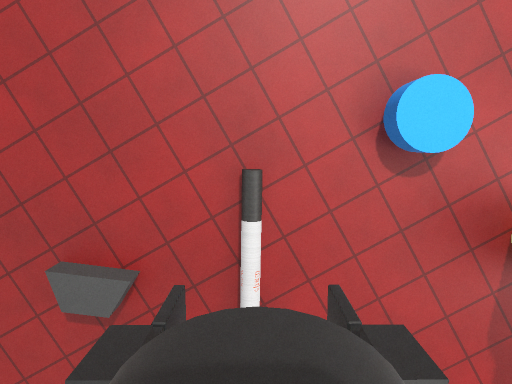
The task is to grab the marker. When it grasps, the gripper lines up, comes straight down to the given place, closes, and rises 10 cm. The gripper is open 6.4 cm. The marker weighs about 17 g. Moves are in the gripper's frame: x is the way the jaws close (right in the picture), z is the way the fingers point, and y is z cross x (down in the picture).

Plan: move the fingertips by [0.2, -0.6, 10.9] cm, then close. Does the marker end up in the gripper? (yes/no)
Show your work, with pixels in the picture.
Open fingertips: [217, 232] and [300, 232]
Their height above the table: 2.0 cm
Way in: clear.
Between the pads: nothing. They close 0.4 cm short of it.
Answer: no

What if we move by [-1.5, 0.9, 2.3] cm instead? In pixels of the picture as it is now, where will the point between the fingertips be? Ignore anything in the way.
[228, 301]

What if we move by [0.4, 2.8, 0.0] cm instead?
[265, 364]

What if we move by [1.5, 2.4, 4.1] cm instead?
[282, 313]

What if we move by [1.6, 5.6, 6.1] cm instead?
[281, 344]

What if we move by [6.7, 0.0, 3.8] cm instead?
[376, 274]

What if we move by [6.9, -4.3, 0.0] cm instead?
[413, 212]

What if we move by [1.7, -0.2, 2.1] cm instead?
[288, 283]
